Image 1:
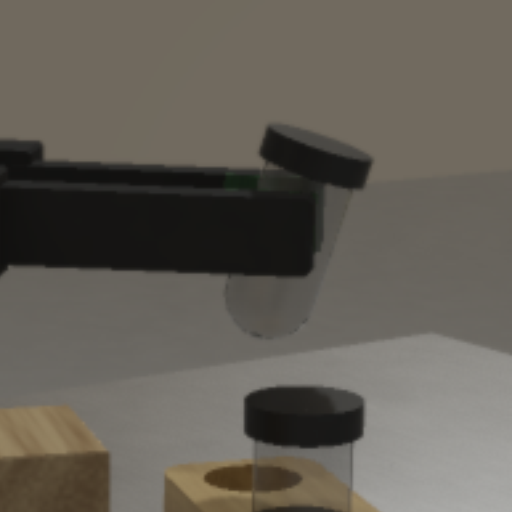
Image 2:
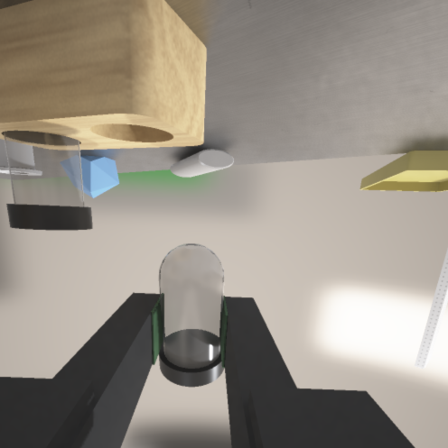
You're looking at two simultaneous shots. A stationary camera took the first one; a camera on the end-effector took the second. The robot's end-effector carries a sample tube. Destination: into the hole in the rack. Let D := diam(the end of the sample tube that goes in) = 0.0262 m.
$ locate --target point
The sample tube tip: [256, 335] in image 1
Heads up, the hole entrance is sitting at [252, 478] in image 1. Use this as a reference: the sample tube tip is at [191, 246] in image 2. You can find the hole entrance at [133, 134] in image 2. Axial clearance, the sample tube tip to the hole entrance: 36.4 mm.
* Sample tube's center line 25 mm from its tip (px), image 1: [283, 254]
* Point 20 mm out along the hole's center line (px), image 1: [254, 409]
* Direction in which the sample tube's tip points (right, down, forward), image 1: [-0.33, 0.93, 0.18]
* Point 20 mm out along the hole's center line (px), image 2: [135, 197]
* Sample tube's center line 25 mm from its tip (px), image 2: [191, 302]
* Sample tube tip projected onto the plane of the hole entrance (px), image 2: [194, 135]
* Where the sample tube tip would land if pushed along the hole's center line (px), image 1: [253, 458]
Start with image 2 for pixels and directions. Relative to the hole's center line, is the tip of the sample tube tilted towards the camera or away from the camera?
Towards
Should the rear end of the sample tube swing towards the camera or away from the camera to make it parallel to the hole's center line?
Towards
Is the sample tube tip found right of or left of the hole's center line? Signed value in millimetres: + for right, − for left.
20.4
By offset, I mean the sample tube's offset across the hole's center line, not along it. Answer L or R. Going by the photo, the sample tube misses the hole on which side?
R
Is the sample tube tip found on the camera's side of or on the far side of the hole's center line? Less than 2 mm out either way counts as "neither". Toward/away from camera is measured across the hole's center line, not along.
Camera's side
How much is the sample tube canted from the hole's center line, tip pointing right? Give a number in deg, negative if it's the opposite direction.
-3.0
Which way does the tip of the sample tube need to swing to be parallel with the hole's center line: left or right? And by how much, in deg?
3.0° right
